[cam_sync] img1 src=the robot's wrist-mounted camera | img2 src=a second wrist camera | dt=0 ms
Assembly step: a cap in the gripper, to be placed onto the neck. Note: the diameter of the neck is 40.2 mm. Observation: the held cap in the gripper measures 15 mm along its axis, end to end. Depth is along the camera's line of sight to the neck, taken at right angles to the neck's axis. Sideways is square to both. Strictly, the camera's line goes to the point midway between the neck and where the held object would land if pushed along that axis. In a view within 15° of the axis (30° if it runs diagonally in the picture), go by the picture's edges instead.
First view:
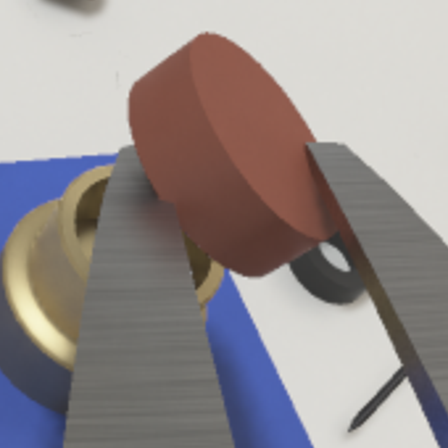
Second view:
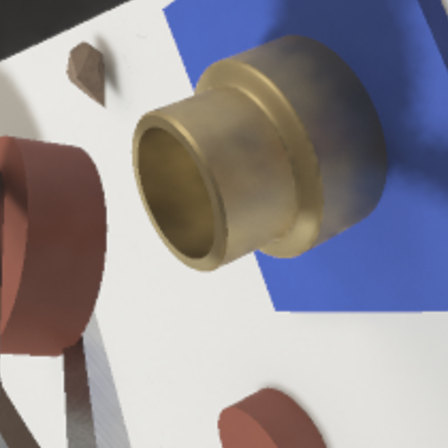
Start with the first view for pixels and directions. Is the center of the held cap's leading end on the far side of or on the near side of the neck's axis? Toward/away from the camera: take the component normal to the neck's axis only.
near side

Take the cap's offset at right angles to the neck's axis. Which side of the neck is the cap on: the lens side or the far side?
the lens side

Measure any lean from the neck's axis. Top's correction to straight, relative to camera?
17° toward the camera.

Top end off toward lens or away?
away

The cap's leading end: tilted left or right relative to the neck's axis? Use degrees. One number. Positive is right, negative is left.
-18

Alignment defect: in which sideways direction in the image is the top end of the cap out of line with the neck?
Right
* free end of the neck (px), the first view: [144, 235]
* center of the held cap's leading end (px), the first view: [206, 174]
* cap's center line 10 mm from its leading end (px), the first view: [246, 147]
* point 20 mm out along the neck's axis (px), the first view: [183, 182]
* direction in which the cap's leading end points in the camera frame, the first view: [-0.72, 0.53, 0.45]
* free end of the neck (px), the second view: [173, 194]
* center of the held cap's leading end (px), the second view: [60, 251]
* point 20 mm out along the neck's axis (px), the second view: [94, 224]
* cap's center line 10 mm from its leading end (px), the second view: [14, 246]
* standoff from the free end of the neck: 30.6 mm
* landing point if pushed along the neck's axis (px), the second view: [187, 202]
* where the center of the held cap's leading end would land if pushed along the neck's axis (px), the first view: [144, 257]
